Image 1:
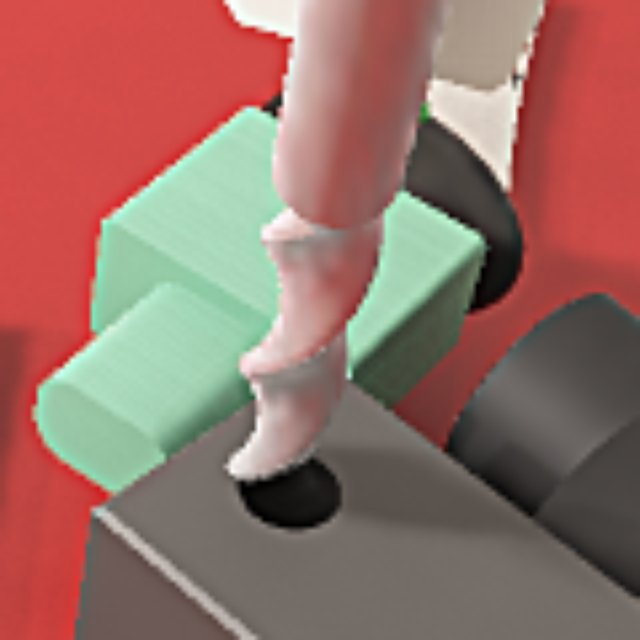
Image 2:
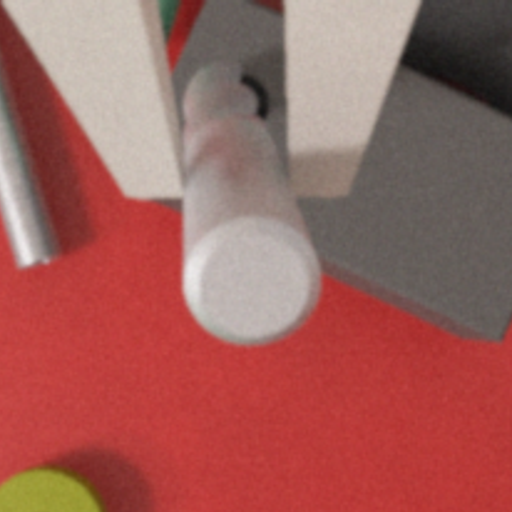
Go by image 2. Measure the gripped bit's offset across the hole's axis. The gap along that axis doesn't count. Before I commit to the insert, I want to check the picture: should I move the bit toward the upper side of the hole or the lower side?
Move it toward the lower side in the picture.
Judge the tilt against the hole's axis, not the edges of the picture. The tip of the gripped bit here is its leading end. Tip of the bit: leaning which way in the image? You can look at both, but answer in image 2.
Left
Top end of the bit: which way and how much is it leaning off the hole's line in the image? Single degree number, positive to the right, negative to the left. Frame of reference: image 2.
3°
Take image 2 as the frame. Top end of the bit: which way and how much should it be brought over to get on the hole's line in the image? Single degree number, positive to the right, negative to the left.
-3°
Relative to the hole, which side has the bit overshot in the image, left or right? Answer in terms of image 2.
Left
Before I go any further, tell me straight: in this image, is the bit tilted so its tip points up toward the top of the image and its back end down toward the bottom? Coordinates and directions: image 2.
Yes
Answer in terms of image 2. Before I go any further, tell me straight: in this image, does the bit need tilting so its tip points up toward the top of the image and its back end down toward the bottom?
No
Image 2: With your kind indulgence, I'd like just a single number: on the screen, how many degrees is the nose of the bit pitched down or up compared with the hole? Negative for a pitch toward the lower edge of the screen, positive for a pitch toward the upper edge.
+19°
